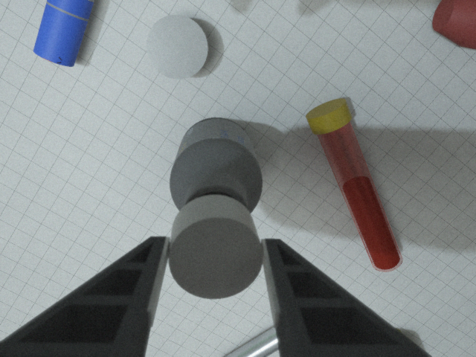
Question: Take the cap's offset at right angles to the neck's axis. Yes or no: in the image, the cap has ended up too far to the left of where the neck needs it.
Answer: Yes
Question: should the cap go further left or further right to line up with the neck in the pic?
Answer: further right
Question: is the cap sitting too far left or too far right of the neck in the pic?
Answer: too far left
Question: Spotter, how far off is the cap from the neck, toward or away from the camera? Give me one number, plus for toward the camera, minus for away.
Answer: -1 mm
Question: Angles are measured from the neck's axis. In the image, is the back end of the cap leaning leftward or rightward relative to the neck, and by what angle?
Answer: Rightward, 3°
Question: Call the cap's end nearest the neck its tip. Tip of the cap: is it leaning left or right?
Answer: Left.
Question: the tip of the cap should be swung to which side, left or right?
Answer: right
